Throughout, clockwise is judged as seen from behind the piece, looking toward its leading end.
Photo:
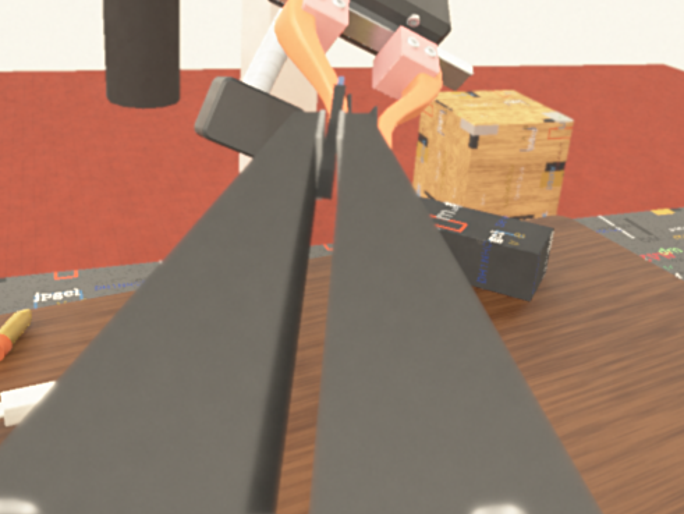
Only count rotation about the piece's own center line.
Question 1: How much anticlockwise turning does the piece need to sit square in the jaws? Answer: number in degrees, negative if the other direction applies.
+6
